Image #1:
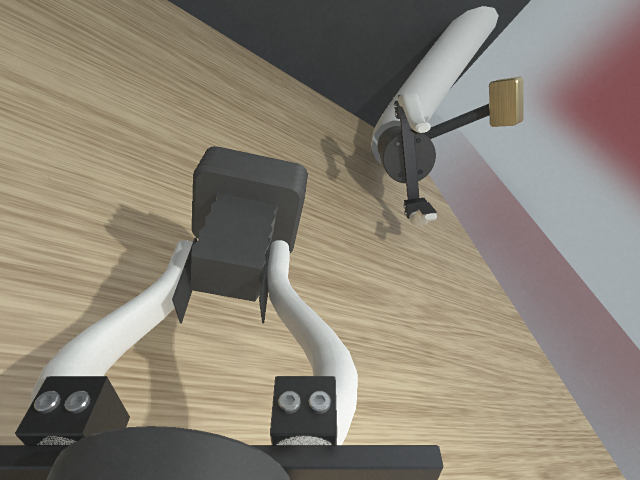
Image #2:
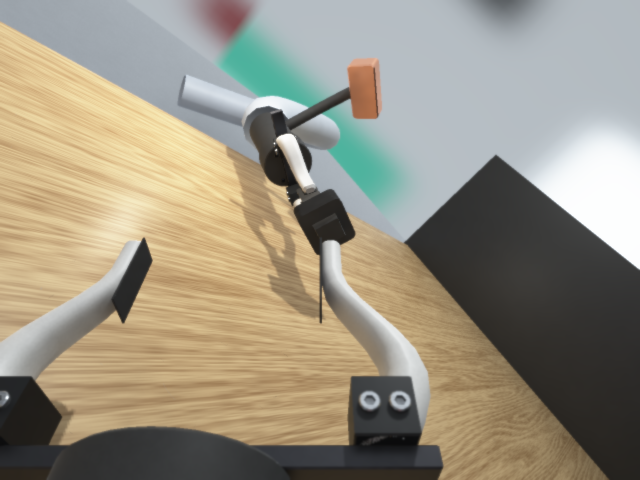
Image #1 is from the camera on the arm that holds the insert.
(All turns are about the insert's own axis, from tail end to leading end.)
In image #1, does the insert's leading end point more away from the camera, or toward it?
away

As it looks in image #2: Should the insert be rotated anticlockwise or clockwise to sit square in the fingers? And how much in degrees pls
clockwise, 12°

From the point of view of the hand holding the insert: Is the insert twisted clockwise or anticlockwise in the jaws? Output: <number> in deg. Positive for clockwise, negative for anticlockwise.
+12

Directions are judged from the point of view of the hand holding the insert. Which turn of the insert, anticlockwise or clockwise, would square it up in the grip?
anticlockwise
